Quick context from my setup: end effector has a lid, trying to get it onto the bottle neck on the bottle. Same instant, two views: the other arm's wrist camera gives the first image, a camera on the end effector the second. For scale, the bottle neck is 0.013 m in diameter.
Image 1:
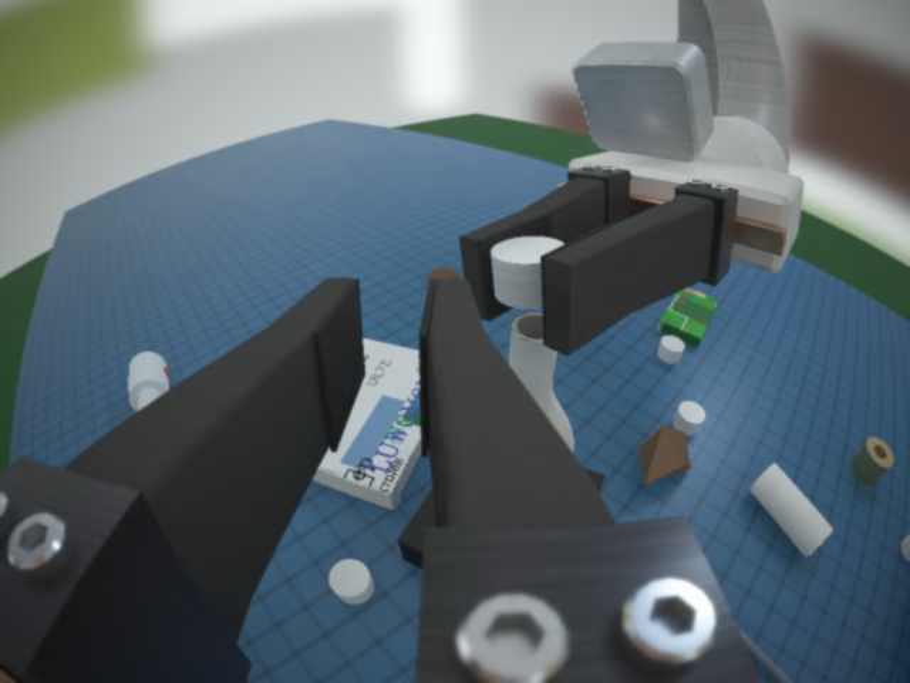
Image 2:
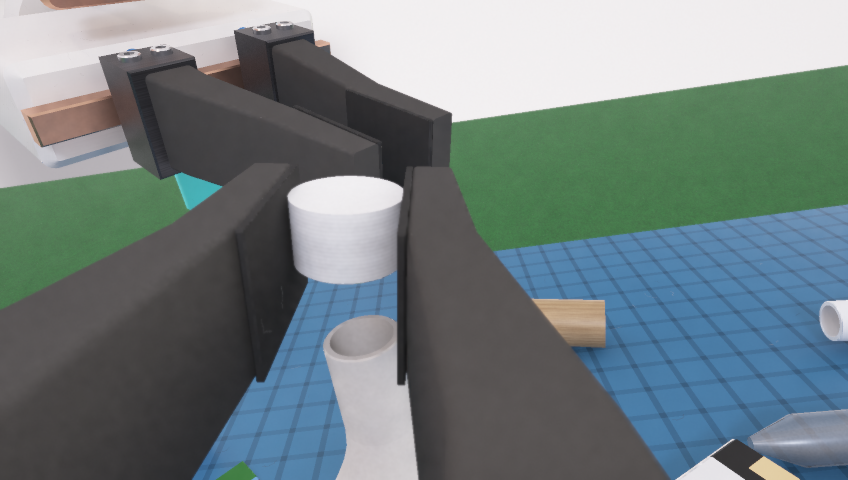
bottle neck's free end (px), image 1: (536, 326)
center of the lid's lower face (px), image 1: (531, 292)
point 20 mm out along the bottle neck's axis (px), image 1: (544, 259)
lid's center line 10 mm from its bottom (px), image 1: (529, 253)
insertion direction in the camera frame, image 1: [0.01, 0.78, 0.63]
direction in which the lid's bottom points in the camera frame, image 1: [0.13, 0.84, 0.53]
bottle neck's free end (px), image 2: (361, 336)
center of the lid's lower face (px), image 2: (350, 258)
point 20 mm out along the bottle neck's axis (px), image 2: (335, 224)
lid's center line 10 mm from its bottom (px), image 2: (347, 200)
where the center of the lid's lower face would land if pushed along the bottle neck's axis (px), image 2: (364, 322)
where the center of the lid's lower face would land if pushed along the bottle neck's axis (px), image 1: (526, 332)
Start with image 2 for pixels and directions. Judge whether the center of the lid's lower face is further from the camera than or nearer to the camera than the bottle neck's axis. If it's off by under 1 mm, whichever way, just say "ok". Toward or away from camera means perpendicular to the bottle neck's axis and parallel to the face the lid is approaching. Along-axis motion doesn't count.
further
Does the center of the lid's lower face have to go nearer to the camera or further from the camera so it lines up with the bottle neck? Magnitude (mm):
nearer, 3.7 mm
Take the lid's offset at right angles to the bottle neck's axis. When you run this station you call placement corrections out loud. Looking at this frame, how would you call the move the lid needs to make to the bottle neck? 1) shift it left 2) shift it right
1
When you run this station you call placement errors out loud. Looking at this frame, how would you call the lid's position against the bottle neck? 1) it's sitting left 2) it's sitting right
2
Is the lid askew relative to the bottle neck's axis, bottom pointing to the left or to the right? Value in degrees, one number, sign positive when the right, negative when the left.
-9
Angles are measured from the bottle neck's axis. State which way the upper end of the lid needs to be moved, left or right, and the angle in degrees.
Left, 9 degrees
